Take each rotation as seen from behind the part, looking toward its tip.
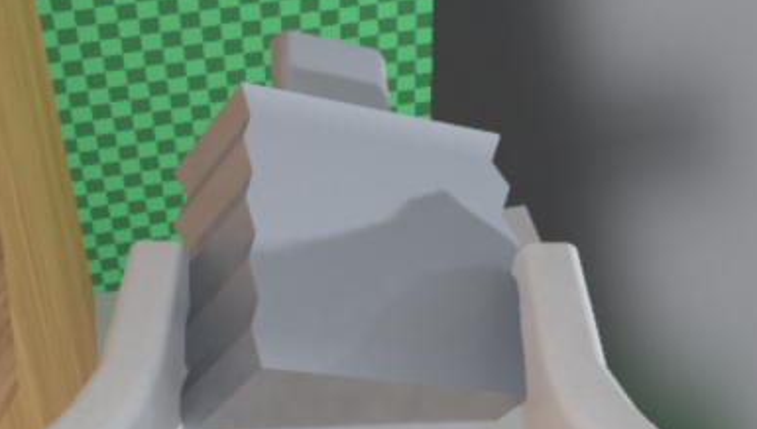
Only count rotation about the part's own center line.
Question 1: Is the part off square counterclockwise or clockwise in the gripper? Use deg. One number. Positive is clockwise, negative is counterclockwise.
27
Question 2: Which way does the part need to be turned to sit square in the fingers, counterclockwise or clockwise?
Counterclockwise
